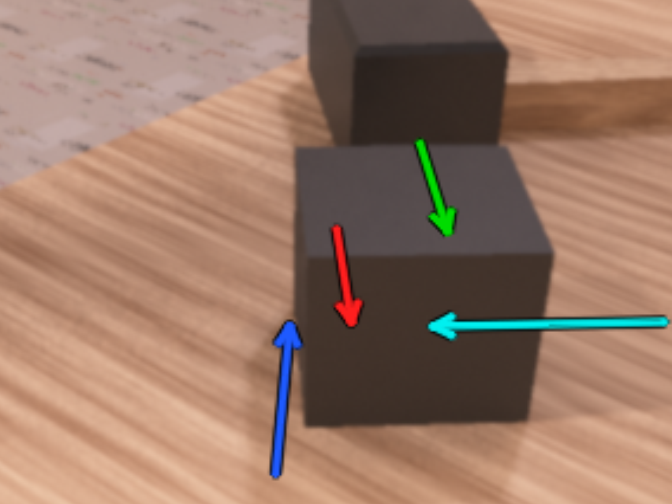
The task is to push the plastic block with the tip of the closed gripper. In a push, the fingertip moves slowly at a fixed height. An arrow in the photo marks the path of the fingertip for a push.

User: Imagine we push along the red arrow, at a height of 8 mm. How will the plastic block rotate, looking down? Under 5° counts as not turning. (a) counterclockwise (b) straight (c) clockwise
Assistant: a

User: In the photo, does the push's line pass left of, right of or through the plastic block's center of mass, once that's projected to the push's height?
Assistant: Left of it

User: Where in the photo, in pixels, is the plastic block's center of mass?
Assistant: [408, 281]

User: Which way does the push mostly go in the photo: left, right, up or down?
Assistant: down

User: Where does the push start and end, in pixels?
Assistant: From [336, 228] to [351, 322]
